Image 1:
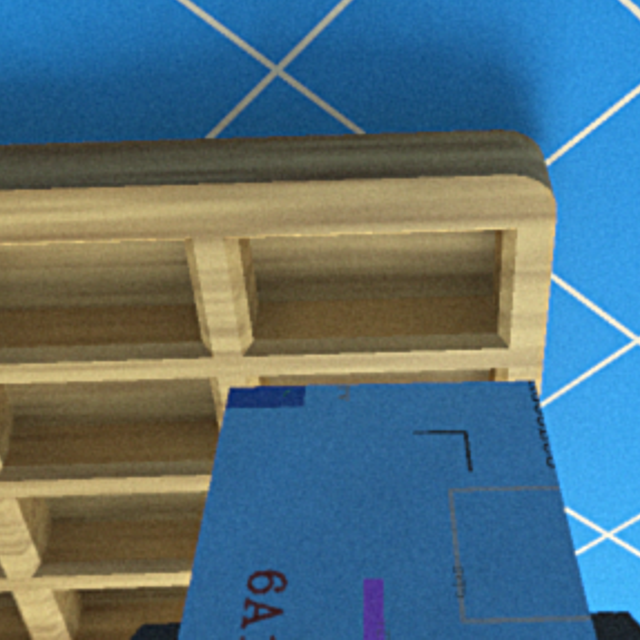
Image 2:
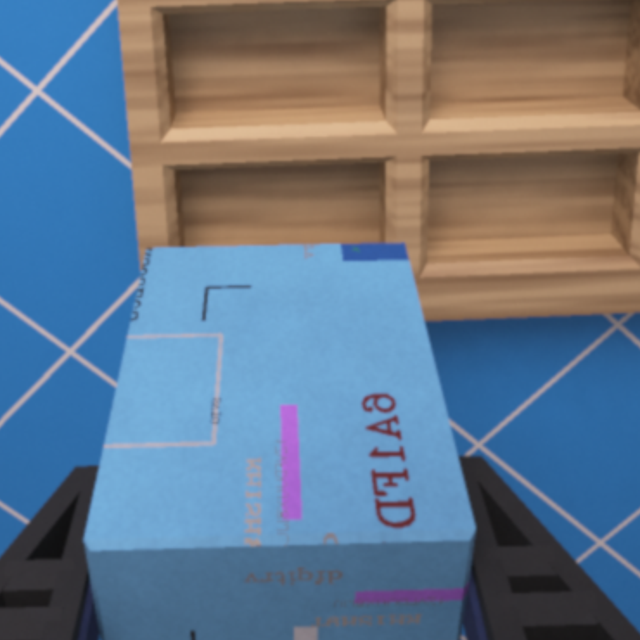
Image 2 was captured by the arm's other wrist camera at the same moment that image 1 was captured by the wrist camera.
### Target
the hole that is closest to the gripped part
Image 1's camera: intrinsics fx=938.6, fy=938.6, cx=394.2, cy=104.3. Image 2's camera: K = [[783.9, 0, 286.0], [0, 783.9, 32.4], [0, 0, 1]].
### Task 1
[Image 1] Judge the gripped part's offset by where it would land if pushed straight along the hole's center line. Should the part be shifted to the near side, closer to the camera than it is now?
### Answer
Yes
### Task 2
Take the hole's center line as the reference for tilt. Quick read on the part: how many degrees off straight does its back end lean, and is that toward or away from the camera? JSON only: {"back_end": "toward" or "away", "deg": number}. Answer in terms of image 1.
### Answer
{"back_end": "toward", "deg": 9}
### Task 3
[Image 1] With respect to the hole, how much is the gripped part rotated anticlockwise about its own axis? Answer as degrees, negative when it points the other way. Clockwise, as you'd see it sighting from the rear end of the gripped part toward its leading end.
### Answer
-1
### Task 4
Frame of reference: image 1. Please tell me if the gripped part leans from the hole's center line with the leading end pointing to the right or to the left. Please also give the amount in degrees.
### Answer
0°
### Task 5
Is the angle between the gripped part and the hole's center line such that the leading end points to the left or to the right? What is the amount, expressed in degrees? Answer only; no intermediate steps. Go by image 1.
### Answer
0°
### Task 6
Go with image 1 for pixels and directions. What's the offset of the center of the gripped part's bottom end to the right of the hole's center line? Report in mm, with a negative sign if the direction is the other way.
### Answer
1.4
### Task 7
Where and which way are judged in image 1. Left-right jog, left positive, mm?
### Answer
1.4 mm
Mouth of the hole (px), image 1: (373, 295)
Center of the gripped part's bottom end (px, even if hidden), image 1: (383, 442)
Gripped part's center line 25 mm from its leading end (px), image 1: (385, 592)
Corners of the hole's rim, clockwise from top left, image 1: (236, 245), (504, 237), (499, 341), (251, 348)
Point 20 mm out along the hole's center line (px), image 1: (373, 388)
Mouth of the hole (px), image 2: (282, 223)
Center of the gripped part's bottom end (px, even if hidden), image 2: (276, 296)
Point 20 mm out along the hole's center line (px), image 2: (284, 276)
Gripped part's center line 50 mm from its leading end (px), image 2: (281, 604)
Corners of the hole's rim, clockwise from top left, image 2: (172, 173), (387, 165), (386, 270), (180, 278)
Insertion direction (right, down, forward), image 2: [-0.02, -0.26, 0.97]
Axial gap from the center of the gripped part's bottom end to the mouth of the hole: 28.8 mm
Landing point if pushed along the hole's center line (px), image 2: (275, 216)
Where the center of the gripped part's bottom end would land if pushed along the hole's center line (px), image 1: (381, 302)
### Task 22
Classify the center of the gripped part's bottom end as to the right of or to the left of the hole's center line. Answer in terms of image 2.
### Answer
Left
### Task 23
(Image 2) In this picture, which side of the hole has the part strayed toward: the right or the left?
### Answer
It has strayed toward the left.
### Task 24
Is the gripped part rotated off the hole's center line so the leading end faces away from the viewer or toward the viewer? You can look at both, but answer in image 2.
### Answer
Toward
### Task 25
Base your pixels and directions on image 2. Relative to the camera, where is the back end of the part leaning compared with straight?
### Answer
Away from the camera
